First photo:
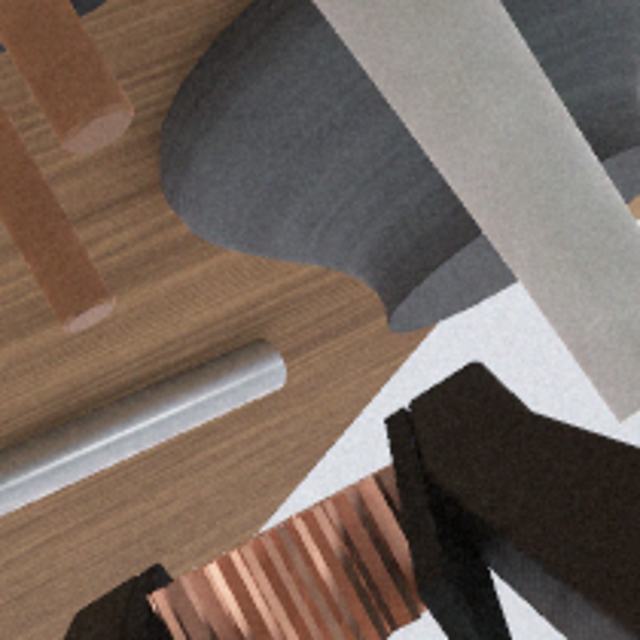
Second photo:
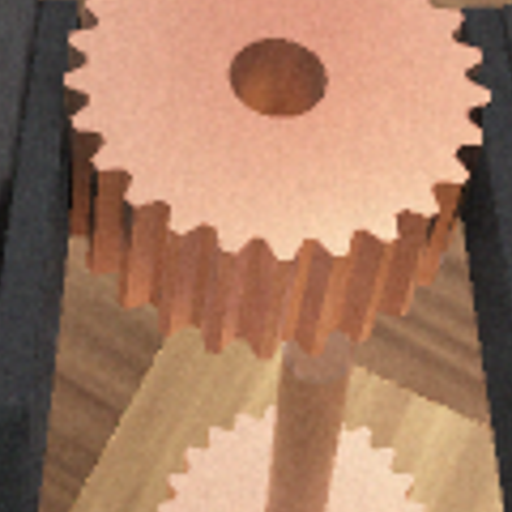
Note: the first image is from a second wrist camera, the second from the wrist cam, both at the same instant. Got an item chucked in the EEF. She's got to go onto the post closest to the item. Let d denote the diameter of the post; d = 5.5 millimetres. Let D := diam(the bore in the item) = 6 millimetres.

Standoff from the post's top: 25.2 mm
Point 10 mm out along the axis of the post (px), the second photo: x=326, y=292

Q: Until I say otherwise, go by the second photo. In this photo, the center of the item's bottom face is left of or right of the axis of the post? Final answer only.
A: Left

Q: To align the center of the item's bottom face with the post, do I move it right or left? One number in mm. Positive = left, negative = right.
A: -5.3
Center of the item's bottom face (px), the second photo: x=259, y=184
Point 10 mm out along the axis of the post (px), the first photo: x=143, y=409

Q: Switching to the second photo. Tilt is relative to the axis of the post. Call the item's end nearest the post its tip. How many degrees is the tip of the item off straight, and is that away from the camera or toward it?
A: 6°, toward the camera

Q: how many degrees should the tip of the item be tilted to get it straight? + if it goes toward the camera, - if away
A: -6°
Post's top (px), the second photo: x=318, y=348
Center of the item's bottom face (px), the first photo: x=278, y=525
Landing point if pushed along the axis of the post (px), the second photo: x=248, y=340
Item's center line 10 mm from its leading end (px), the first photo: x=332, y=627

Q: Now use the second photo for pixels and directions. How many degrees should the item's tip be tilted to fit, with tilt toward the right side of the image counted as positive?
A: 3°
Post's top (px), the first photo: x=91, y=317
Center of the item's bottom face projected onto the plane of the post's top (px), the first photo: x=139, y=286
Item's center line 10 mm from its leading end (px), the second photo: x=275, y=92
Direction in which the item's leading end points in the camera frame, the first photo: [-0.47, -0.87, 0.12]

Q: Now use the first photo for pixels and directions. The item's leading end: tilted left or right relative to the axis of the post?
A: Right

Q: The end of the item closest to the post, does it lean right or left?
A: It leans right.
